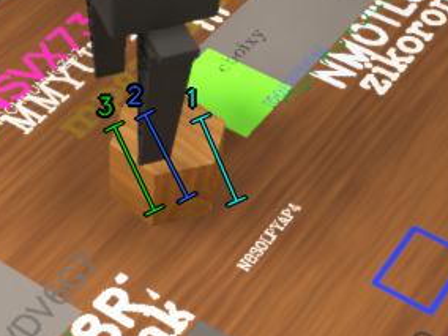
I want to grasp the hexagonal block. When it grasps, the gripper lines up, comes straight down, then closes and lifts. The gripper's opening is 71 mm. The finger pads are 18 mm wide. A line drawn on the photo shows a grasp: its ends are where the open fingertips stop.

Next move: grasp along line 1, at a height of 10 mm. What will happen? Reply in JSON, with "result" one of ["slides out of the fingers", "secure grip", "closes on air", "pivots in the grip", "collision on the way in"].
{"result": "slides out of the fingers"}
